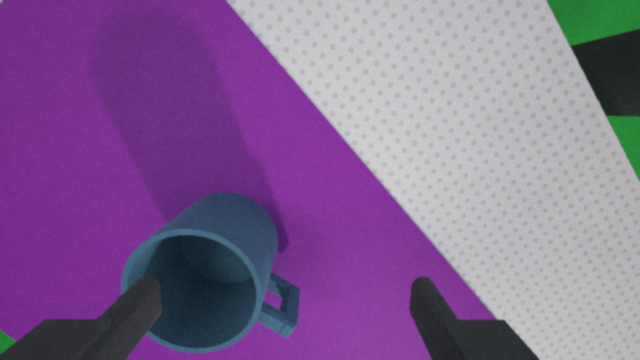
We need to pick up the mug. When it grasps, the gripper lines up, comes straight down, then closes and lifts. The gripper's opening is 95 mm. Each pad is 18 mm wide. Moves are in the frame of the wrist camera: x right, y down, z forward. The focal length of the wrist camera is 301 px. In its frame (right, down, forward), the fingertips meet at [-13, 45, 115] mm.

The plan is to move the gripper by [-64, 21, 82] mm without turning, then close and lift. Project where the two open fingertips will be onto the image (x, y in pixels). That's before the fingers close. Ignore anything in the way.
[130, 280] and [276, 280]

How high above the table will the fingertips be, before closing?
57 mm

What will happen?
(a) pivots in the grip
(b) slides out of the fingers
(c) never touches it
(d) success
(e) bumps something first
d

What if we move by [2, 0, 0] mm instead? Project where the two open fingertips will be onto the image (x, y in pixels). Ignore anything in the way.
[165, 296] and [414, 297]

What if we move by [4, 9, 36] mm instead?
[206, 286] and [396, 286]

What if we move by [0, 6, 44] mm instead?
[205, 275] and [385, 276]

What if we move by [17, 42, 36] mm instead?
[234, 352] and [422, 352]
